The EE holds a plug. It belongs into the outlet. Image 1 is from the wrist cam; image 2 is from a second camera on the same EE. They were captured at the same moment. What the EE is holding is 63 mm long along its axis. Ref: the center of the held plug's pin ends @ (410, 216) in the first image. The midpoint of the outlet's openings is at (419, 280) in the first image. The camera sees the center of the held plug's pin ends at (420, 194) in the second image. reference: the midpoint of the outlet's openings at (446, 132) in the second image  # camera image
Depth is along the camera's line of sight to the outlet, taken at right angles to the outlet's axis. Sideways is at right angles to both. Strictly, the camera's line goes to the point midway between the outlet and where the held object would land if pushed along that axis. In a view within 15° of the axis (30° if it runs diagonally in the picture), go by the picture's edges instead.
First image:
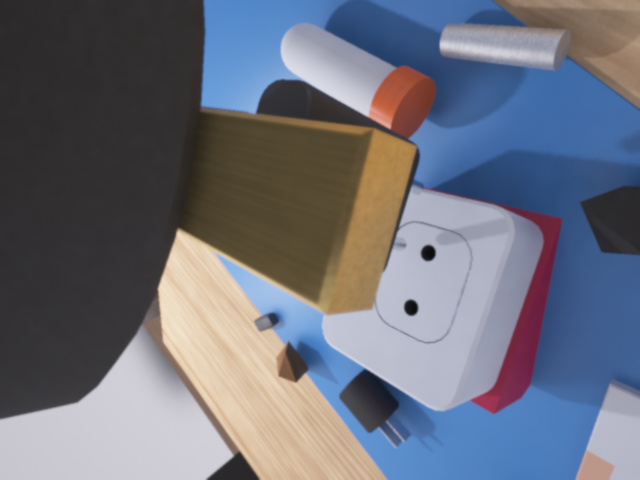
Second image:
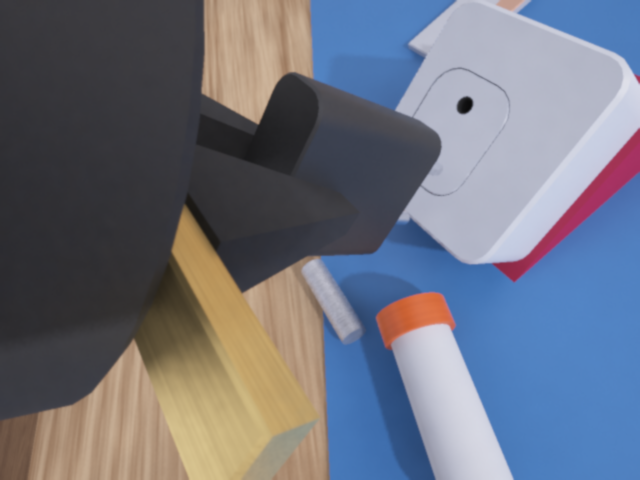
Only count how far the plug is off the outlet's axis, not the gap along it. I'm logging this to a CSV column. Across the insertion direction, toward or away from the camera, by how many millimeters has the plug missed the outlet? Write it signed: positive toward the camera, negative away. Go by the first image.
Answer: -4.4

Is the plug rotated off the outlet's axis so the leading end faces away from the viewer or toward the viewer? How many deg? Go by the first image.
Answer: 0.1° away

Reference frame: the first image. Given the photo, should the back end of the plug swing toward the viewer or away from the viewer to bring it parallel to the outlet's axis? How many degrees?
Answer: 0.1° away

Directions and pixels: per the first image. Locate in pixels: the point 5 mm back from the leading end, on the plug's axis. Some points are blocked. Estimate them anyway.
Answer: (402, 214)

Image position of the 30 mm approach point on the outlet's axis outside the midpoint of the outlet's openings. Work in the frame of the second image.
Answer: (392, 111)

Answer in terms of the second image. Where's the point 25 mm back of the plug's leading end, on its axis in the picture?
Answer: (372, 187)

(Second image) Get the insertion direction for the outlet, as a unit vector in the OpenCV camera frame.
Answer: [0.70, 0.01, 0.71]

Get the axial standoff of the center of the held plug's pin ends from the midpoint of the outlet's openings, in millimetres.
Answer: 5.1

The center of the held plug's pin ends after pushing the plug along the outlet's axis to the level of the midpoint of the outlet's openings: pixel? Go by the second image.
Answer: (428, 195)

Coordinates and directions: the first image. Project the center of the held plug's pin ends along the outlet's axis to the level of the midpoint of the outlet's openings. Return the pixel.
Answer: (417, 218)
